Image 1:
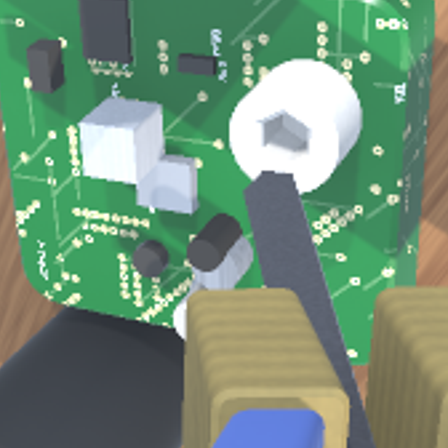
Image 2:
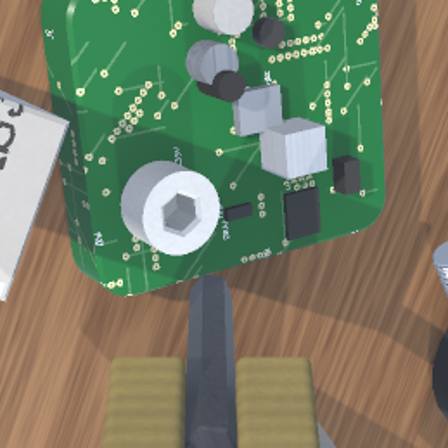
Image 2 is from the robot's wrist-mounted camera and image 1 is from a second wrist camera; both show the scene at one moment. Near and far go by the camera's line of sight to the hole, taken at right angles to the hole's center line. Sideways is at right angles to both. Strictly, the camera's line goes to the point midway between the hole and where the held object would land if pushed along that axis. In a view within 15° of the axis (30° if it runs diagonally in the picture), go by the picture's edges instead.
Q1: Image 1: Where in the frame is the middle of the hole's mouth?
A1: (282, 141)
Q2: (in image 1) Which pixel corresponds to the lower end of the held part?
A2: (271, 193)
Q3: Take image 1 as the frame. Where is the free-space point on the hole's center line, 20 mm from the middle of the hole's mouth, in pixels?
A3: (220, 212)
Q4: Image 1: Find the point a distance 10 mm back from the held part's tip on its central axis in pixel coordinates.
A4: (283, 239)
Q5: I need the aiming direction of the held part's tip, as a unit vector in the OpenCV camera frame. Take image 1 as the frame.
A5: [0.00, -0.61, 0.79]
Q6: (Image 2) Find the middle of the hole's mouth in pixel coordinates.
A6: (181, 213)
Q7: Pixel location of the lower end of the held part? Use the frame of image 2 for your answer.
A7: (210, 291)
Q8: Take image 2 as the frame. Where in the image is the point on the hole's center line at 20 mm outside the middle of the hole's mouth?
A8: (240, 243)
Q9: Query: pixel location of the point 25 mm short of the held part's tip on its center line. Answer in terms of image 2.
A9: (210, 355)
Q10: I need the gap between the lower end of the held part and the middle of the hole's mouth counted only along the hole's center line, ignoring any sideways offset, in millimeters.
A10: 23
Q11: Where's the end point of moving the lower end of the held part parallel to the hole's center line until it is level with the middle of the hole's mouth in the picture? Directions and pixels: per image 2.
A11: (145, 252)
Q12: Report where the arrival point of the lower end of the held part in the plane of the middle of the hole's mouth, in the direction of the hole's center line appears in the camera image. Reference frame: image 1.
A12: (341, 109)
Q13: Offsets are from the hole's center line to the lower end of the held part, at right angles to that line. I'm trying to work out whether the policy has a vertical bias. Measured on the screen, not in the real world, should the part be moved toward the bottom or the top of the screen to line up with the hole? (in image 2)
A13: Top
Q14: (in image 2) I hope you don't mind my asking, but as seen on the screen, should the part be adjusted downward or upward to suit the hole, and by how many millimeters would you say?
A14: Upward, 9 mm
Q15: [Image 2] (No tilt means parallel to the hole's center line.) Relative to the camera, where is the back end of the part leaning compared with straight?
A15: Toward the camera
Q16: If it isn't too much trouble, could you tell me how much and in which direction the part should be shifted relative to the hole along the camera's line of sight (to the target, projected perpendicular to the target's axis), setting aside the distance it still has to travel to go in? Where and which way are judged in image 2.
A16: 3 mm away from the camera
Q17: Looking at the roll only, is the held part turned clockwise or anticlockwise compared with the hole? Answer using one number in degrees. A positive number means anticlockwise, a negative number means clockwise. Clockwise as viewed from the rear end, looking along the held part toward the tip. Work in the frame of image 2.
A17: 16.8
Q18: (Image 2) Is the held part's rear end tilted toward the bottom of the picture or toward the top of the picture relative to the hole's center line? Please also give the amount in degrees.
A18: 16.5 deg down
